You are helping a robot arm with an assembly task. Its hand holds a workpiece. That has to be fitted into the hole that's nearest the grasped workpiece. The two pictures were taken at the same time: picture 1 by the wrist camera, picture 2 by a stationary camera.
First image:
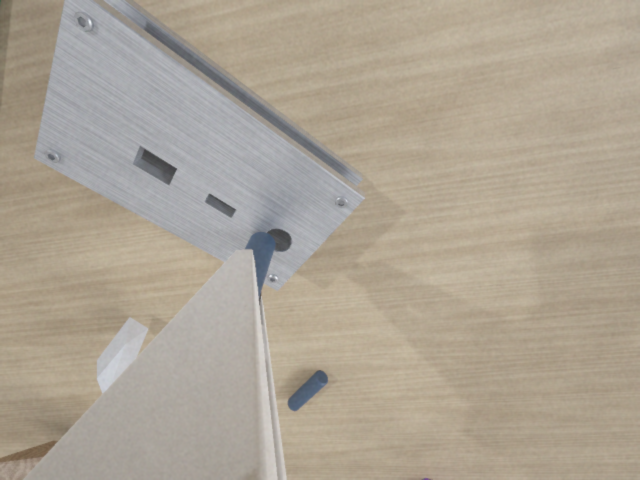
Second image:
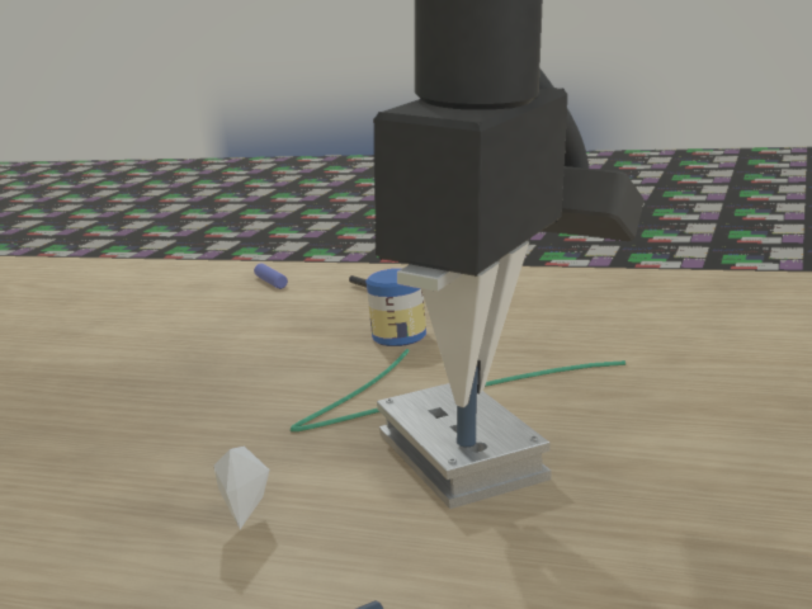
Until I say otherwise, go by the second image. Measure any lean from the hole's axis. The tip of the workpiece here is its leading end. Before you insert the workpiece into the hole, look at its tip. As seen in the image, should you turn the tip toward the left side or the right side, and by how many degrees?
The right side, 5 degrees

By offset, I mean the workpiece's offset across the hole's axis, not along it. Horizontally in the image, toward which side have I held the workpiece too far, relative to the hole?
The left.

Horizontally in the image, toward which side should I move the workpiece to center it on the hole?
The right.

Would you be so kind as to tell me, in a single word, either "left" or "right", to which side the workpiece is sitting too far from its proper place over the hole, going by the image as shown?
left

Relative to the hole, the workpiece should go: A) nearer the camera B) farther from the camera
A

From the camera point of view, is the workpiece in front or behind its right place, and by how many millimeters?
Behind, 2.2 mm

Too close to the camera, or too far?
Too far.

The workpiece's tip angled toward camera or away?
toward

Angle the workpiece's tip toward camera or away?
away
